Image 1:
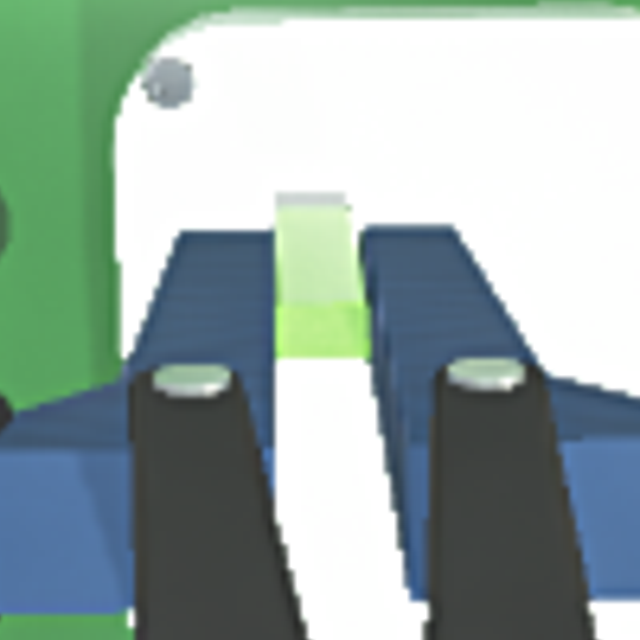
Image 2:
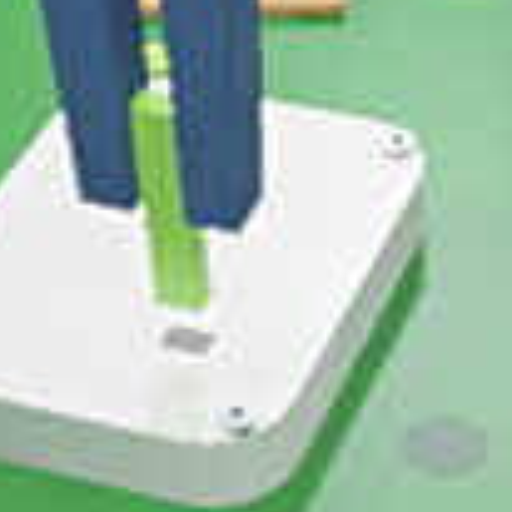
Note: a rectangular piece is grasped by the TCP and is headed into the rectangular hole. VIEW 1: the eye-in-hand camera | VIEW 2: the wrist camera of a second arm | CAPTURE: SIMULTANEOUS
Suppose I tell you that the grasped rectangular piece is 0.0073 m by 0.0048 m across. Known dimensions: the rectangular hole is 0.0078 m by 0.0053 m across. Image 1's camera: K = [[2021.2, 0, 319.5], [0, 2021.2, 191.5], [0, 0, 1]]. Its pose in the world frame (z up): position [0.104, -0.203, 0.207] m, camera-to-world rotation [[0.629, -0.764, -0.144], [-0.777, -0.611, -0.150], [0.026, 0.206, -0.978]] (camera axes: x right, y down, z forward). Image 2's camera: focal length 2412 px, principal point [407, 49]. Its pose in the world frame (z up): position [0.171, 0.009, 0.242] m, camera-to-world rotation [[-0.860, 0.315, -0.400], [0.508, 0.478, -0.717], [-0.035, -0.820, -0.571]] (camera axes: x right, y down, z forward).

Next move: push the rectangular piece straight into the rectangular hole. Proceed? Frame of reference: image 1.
Yes. It's lined up and straight, so push it straight in.
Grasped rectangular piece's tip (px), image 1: [312, 232]
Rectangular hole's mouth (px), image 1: [311, 214]
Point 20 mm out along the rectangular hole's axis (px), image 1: [316, 262]
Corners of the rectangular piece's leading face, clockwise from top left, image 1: [273, 208], [350, 207], [351, 256], [274, 258]
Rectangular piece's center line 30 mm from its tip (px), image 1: [321, 317]
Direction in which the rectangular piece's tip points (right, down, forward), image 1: [-0.03, -0.21, 0.98]
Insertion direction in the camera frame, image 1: [-0.03, -0.21, 0.98]
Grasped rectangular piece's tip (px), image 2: [183, 299]
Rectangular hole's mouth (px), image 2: [187, 340]
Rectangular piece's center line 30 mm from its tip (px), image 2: [164, 128]
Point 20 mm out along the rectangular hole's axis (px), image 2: [175, 231]
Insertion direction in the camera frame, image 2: [0.03, 0.82, 0.57]
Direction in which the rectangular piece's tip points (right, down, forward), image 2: [0.03, 0.82, 0.57]
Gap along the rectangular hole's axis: 7.5 mm
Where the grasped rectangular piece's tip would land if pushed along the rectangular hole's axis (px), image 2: [188, 339]
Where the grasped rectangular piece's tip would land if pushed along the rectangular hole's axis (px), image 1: [311, 215]
